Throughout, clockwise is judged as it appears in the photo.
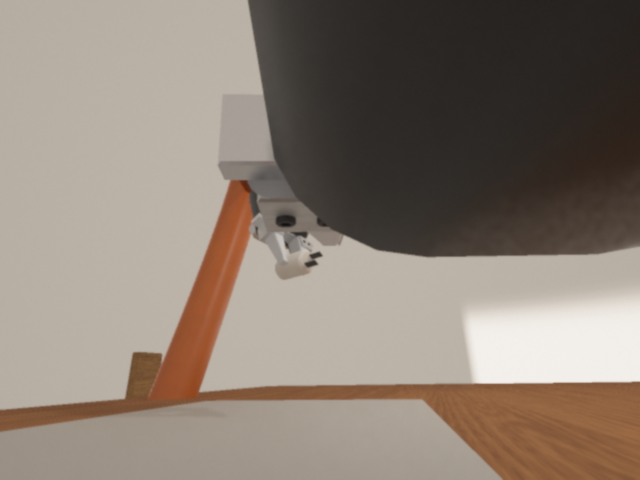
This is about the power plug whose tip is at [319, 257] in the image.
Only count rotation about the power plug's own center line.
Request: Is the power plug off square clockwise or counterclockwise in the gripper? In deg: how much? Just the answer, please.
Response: 26 deg clockwise
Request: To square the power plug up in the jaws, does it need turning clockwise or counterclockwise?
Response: counterclockwise
